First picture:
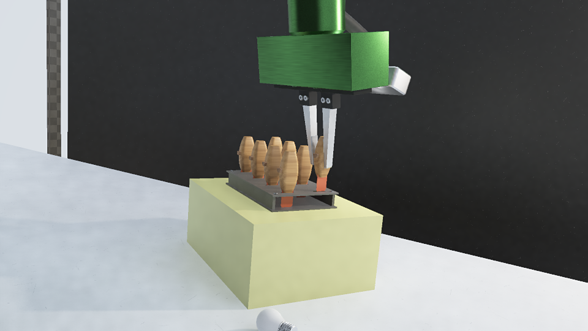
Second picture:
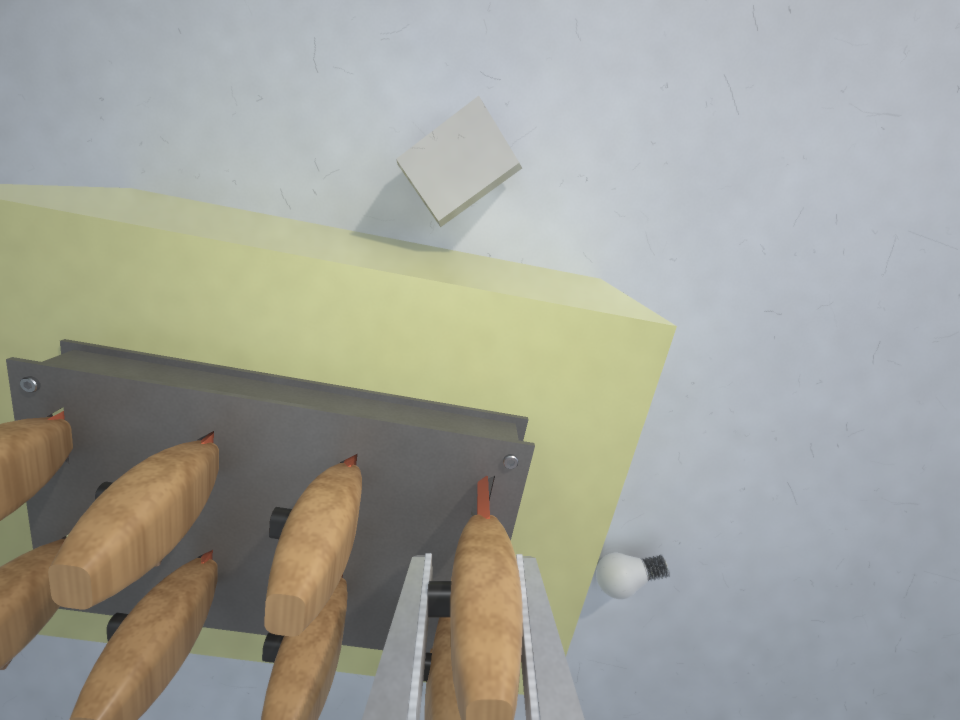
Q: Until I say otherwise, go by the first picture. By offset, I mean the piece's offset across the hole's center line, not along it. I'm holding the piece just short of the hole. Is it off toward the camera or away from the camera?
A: It's off away from the camera.

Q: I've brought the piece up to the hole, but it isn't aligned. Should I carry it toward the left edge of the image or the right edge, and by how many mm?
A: The left edge, 1.8 mm

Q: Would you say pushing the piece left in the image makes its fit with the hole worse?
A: No
